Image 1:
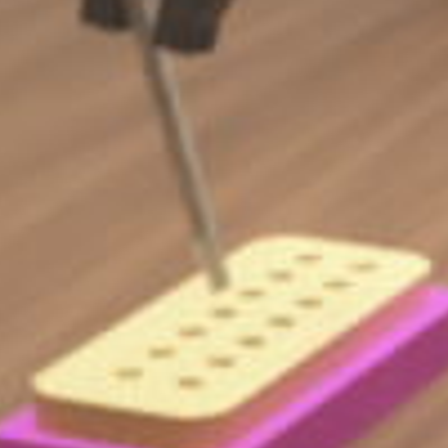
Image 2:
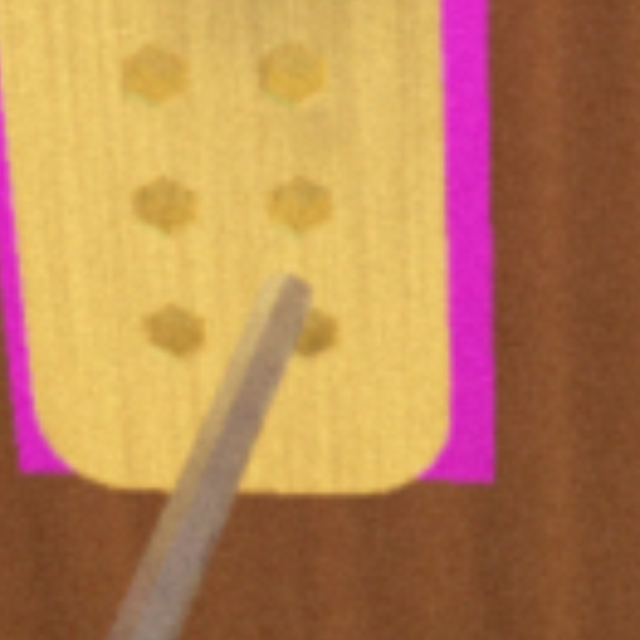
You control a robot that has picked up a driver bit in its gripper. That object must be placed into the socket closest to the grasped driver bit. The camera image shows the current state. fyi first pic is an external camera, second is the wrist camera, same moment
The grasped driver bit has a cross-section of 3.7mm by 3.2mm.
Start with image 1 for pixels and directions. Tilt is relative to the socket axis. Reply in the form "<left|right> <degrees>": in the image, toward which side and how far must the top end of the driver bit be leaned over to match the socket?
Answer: right 16
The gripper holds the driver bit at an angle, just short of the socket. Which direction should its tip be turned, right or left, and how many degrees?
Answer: Left, 16 degrees
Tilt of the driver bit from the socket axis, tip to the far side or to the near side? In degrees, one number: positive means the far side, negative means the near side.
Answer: +4
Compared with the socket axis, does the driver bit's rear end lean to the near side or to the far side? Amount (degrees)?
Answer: near side, 4°
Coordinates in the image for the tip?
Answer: [220, 290]
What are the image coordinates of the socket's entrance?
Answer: [219, 361]
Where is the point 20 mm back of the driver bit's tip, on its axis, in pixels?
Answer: [185, 169]
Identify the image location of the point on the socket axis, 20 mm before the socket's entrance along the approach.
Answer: [221, 234]
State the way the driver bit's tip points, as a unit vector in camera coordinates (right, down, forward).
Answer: [0.23, 0.92, 0.33]
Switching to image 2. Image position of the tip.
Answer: [289, 289]
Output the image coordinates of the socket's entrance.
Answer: [300, 209]
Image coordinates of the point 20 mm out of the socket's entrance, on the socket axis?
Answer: [280, 361]
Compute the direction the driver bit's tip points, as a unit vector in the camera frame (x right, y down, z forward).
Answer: [0.34, -0.52, 0.79]
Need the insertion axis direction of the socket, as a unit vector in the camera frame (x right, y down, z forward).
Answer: [0.14, -0.37, 0.92]
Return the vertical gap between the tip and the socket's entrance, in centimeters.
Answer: 1.12 cm
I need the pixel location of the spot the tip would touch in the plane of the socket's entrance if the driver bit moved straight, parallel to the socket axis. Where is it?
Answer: [300, 209]
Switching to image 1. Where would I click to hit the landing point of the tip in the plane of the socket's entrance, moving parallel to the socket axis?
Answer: [219, 361]
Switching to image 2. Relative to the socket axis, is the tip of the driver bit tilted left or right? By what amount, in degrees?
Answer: right, 11°
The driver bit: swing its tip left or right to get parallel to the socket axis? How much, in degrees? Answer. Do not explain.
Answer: left, 11°
